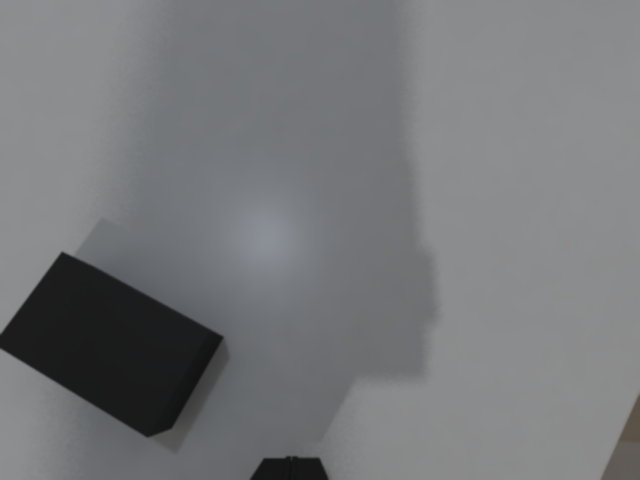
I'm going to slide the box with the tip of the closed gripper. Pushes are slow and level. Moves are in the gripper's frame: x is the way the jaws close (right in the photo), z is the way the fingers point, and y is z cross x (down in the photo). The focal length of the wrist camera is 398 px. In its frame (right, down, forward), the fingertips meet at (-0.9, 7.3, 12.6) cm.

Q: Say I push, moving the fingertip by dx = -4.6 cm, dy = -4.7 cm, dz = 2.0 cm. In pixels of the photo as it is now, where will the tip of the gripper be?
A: (165, 310)

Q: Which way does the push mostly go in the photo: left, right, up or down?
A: up

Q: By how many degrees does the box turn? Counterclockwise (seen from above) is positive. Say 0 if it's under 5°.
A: 25
